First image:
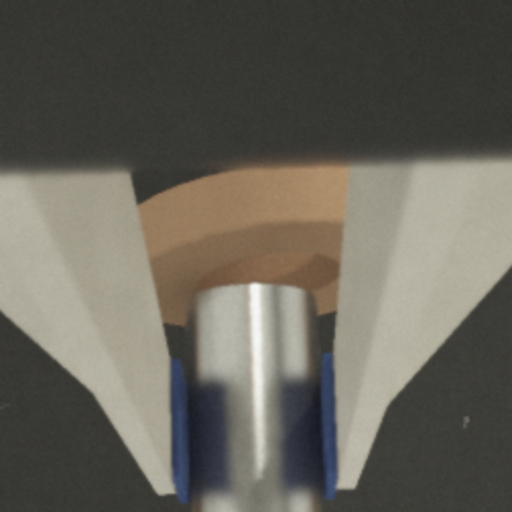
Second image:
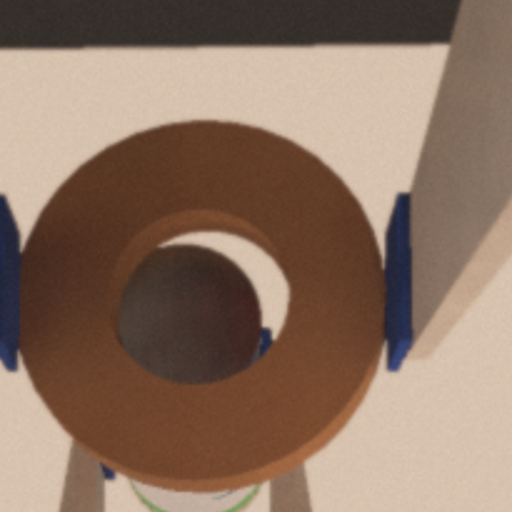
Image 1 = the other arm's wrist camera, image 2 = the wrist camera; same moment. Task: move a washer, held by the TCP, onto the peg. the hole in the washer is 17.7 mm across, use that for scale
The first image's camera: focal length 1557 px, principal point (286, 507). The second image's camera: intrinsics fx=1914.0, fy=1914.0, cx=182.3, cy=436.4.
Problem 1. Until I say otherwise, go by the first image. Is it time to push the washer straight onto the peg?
Not yet. Swing the washer's back end 6 degrees right and 4 degrees towards the camera, pivoting on its leading end. Shift the washer 2 mm left. Then slide it straight on.
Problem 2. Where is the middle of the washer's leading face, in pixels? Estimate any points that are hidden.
(269, 279)
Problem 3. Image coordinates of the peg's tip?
(251, 302)
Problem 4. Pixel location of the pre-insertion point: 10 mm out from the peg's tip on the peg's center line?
(248, 222)
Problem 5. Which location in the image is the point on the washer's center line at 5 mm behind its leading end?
(263, 240)
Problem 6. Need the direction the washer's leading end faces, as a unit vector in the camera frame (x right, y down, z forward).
[0.13, 0.97, -0.19]
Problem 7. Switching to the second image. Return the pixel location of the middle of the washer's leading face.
(205, 315)
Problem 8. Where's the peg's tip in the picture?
(183, 320)
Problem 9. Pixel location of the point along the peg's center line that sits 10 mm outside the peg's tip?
(181, 297)
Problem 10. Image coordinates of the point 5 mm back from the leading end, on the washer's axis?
(199, 301)
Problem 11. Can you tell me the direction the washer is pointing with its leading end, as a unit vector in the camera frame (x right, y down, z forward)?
[0.12, 0.22, 0.97]
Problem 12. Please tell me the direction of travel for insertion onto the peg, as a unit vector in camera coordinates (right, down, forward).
[0.02, 0.16, 0.99]
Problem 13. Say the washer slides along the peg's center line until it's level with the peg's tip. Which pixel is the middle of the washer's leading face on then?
(205, 321)
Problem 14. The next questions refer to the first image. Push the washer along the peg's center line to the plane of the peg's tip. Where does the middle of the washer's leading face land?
(269, 301)
